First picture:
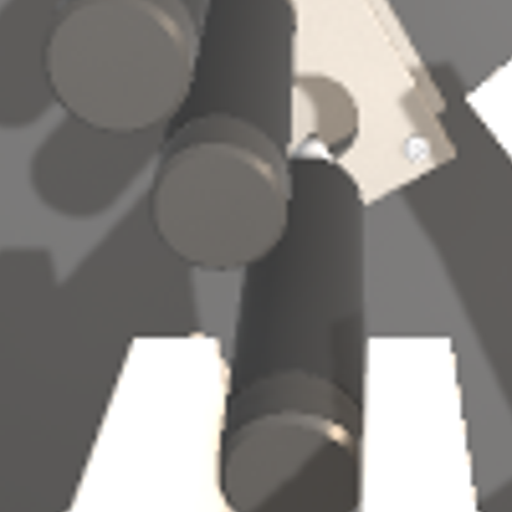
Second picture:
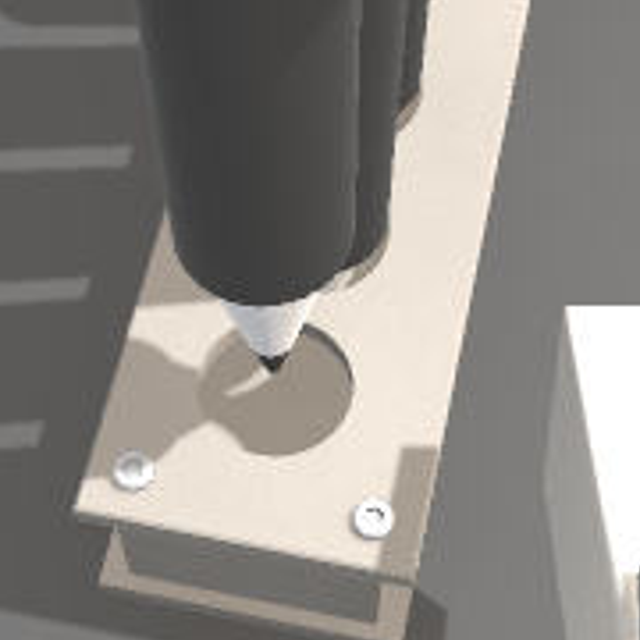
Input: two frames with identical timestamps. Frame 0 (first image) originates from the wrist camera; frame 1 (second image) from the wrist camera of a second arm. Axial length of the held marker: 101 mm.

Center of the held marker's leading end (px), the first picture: (312,138)
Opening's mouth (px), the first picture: (310,121)
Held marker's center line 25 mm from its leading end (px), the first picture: (308,197)
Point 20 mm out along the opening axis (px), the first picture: (309,165)
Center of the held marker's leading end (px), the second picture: (273,365)
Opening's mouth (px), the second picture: (275,385)
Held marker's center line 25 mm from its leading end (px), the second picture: (264,244)
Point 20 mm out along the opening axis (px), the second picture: (272,298)
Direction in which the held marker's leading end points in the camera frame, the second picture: [0.00, 0.45, 0.89]
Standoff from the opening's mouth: 6 mm
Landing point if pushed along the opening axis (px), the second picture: (274,391)
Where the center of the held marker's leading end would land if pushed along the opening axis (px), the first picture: (312,124)
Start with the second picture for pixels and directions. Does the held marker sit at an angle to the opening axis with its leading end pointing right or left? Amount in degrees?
1° right
